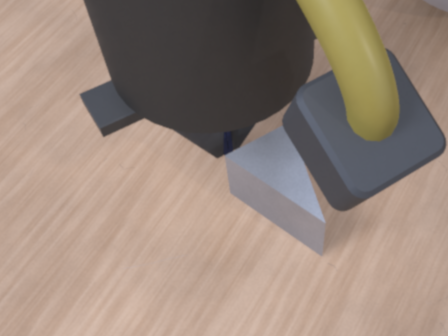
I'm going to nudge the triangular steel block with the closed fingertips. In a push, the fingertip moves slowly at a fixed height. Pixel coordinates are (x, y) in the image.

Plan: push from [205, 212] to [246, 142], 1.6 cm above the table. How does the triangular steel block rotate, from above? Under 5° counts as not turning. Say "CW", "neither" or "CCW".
CW

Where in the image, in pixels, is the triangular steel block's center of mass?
[279, 184]

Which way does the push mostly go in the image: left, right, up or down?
up
